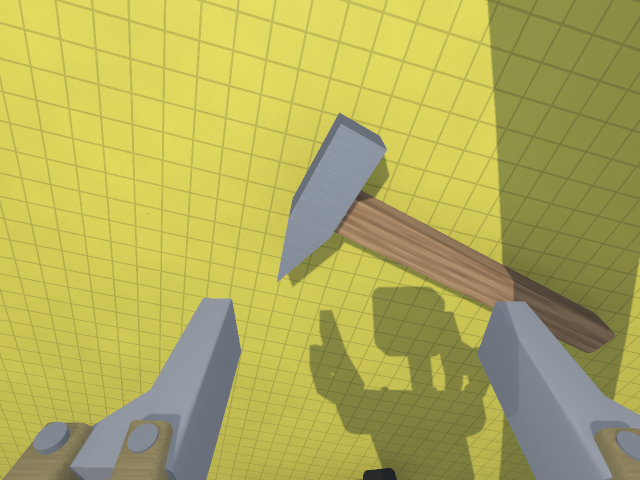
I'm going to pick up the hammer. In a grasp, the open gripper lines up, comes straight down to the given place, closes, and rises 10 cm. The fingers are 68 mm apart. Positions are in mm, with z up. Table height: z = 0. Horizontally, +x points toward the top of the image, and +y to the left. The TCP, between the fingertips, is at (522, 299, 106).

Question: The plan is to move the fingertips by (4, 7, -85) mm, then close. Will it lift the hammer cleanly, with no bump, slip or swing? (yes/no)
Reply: yes

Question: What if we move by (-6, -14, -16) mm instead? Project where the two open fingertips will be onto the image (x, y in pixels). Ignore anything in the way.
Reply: (294, 304) and (507, 306)

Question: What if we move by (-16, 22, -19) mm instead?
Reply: (190, 317) and (386, 319)

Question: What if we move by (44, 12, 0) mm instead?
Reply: (150, 172) and (479, 174)

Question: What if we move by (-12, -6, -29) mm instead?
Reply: (275, 293) and (462, 295)
